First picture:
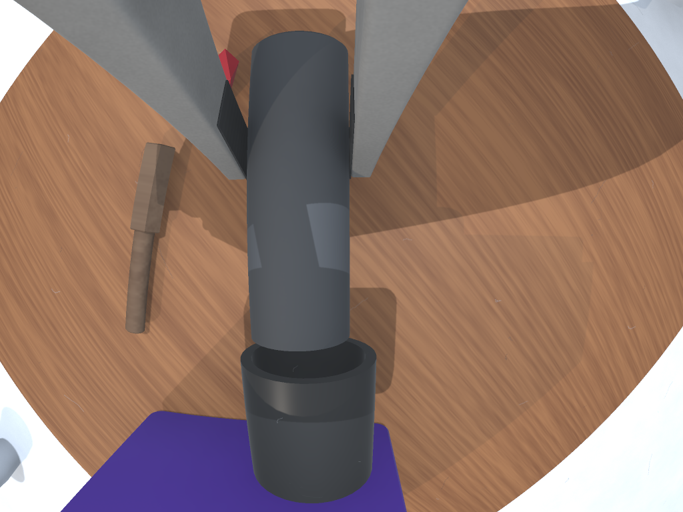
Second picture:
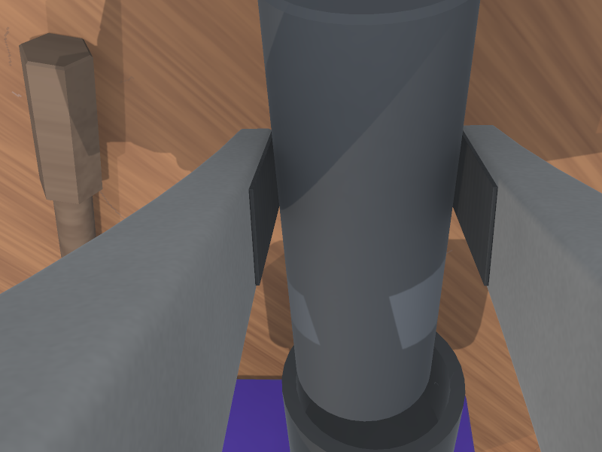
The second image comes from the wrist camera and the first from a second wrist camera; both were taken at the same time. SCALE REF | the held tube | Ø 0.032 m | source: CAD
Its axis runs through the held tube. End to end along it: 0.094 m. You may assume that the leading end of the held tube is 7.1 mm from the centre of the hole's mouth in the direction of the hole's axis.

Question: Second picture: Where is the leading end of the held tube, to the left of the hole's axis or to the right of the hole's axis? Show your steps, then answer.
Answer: Leading end at (362, 361), hole at (372, 378)
Gap along the axis ≈ 7.1 mm
Pushed straight in, it lands at (362, 378)
Its miss has a component of 9.7 px left
Scale that way ≈ 4.07 px/mm
Offset = 9.7 / 4.07 = 2.4 mm
Answer: left
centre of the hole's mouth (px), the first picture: (308, 354)
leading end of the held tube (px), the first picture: (300, 334)
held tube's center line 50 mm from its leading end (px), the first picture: (298, 178)
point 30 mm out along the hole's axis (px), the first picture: (306, 264)
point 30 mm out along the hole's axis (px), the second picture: (375, 298)
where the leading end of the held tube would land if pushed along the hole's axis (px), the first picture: (301, 354)
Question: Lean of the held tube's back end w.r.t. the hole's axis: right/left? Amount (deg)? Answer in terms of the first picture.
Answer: 0 deg
